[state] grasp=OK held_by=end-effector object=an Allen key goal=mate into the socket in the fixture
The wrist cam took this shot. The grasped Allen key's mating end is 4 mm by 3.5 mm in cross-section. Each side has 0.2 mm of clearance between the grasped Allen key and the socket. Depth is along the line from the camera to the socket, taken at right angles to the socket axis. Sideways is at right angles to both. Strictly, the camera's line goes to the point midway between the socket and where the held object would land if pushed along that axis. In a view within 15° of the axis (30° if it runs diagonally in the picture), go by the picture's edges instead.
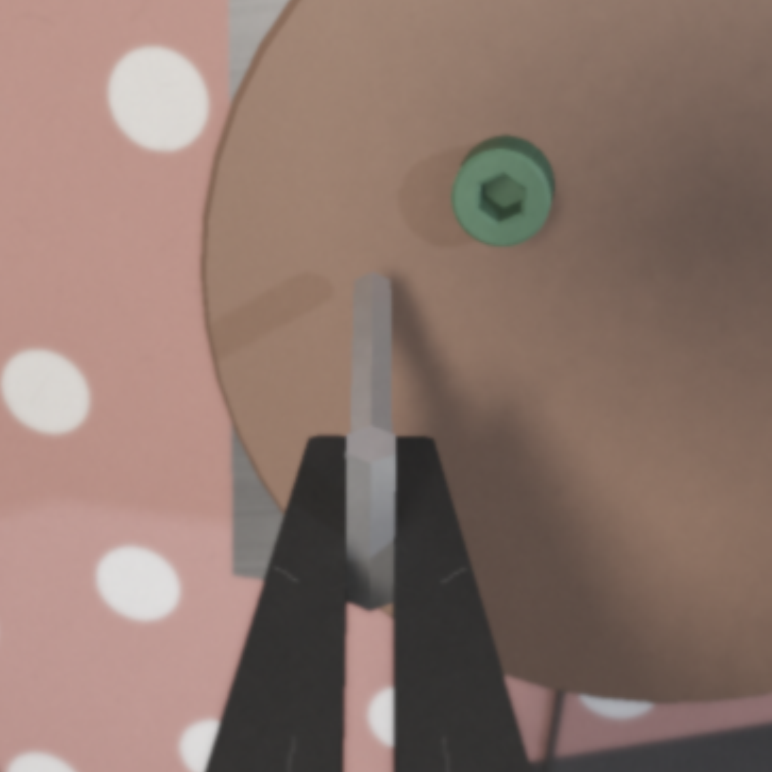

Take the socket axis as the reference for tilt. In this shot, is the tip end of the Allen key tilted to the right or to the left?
It's tilted to the left.

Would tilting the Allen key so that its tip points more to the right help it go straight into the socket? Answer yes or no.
yes

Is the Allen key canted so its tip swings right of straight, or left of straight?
Left

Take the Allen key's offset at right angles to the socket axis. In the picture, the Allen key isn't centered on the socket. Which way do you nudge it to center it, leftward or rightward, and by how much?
Rightward, 7.6 mm

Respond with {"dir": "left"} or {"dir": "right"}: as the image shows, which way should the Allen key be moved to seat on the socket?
{"dir": "right"}

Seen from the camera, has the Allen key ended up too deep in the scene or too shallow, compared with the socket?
Too deep

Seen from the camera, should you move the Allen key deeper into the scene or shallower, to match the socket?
Shallower

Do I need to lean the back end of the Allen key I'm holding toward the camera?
Yes.

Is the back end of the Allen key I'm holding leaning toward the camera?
No.

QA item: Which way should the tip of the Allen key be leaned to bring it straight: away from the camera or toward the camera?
The tip should be leaned 10° away from the camera.
